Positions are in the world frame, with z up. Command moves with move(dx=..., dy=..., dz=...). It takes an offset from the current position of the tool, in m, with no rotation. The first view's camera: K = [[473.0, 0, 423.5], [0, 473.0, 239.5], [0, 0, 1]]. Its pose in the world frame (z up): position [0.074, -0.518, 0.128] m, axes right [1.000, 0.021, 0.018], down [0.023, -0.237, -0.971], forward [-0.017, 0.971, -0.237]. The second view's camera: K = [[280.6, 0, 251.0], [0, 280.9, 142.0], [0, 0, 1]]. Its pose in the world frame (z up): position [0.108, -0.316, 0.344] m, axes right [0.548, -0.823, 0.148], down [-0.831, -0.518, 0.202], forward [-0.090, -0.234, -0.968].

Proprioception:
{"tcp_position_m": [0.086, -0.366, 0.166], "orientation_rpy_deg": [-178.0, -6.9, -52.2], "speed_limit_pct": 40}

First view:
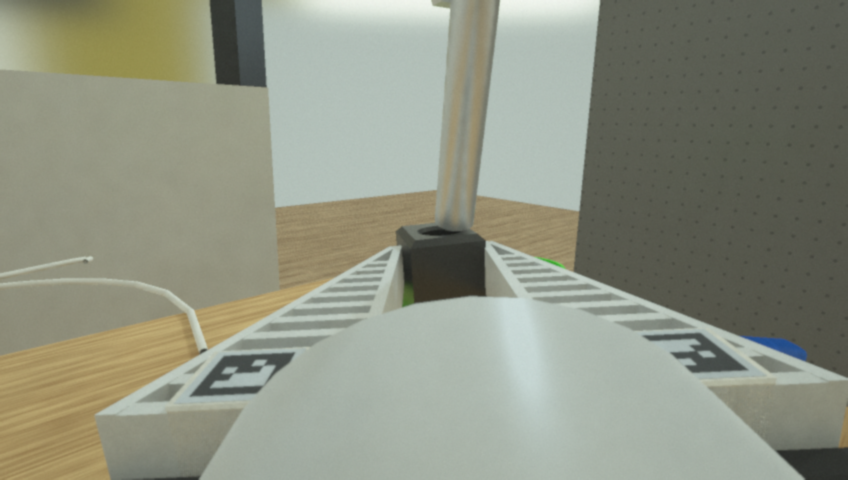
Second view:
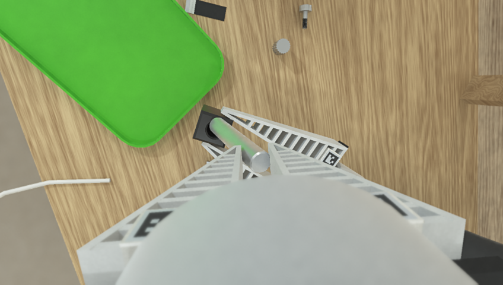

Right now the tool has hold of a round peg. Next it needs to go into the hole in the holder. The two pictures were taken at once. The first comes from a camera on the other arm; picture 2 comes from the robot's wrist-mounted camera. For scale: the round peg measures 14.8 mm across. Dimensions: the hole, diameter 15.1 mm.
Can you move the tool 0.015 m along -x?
move(dx=-0.015, dy=0.000, dz=0.000)
